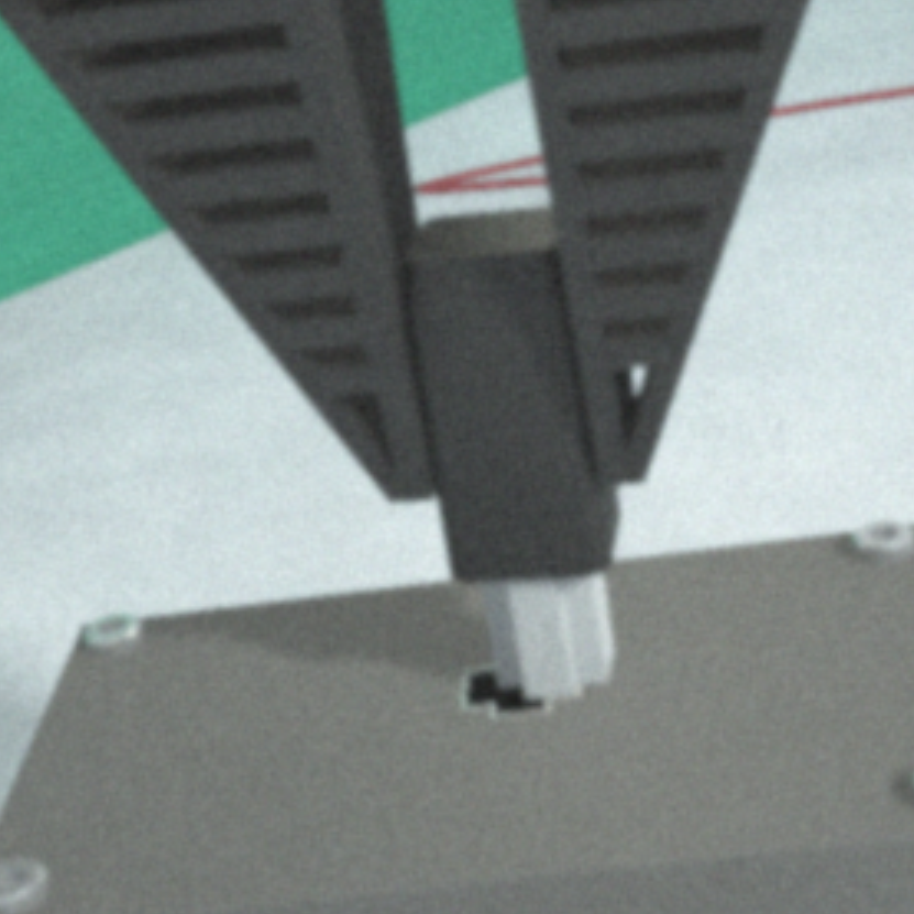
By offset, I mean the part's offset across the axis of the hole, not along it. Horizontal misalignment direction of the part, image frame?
right
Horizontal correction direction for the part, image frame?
left
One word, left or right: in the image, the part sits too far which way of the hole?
right
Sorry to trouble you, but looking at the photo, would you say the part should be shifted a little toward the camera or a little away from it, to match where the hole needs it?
toward
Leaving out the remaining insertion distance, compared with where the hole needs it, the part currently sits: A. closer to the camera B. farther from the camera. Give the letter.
B
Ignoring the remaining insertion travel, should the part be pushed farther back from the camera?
No.
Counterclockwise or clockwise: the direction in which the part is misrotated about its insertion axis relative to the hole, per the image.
clockwise
